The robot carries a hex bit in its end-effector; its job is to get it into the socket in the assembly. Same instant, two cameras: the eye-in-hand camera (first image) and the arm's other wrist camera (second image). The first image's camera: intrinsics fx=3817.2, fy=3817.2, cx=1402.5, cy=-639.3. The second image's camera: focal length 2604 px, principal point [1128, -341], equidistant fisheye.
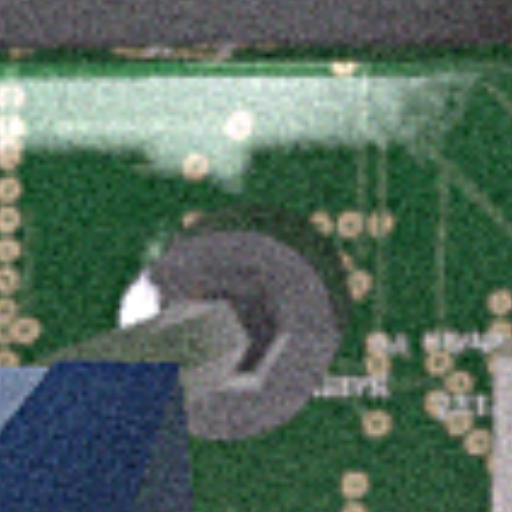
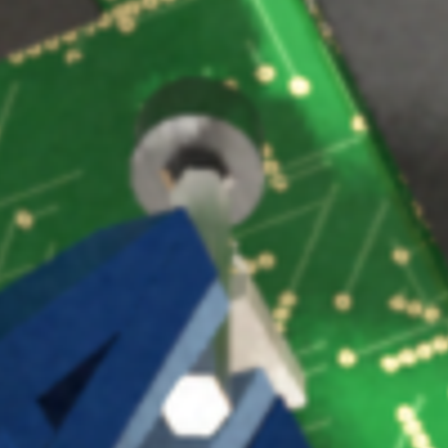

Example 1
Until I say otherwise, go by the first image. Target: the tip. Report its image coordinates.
[205, 341]
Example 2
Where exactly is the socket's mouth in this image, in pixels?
[227, 335]
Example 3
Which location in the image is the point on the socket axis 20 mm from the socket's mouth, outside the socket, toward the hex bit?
[134, 475]
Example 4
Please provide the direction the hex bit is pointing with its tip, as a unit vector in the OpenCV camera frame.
[0.02, 0.11, 0.99]
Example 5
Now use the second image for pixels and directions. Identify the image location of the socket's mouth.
[197, 175]
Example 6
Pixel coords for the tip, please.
[200, 193]
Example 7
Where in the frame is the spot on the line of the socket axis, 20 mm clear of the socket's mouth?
[189, 356]
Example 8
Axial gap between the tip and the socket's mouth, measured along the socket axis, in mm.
3.2 mm
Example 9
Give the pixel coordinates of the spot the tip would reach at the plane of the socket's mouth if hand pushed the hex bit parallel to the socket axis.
[202, 167]
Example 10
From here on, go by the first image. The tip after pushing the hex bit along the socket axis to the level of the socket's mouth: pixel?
[218, 322]
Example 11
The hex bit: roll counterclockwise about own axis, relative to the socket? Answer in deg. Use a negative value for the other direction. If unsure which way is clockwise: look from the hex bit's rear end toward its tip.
0
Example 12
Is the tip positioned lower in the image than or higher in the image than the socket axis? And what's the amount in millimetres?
Higher, 0.5 mm
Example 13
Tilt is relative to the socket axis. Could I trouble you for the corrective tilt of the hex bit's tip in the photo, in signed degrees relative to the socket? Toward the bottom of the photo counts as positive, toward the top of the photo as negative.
-5°
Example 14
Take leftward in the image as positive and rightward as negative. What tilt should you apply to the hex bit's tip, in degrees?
9°
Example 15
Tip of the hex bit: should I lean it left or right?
Left.
